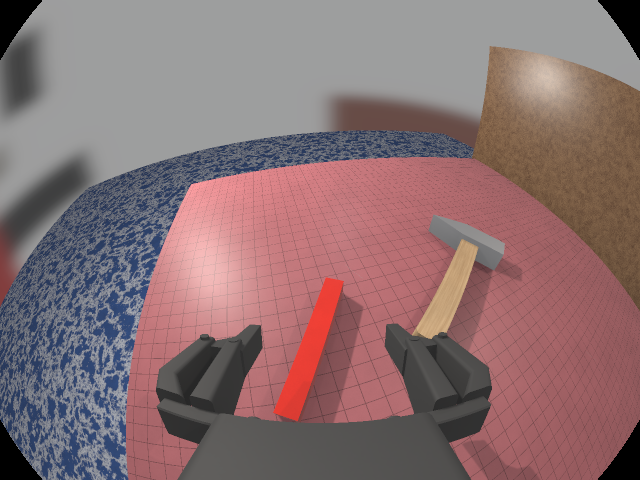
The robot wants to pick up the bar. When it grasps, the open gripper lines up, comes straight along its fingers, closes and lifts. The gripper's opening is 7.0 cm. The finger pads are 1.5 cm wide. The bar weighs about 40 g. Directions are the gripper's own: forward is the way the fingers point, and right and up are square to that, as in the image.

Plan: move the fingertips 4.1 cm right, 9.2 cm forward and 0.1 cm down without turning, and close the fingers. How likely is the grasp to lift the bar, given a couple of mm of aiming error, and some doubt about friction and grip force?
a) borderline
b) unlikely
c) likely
b

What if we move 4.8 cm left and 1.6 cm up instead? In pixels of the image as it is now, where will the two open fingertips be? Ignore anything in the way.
[186, 304] and [299, 312]

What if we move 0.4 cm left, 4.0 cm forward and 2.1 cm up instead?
[268, 287] and [366, 286]

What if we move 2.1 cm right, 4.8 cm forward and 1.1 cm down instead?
[305, 325] and [394, 322]
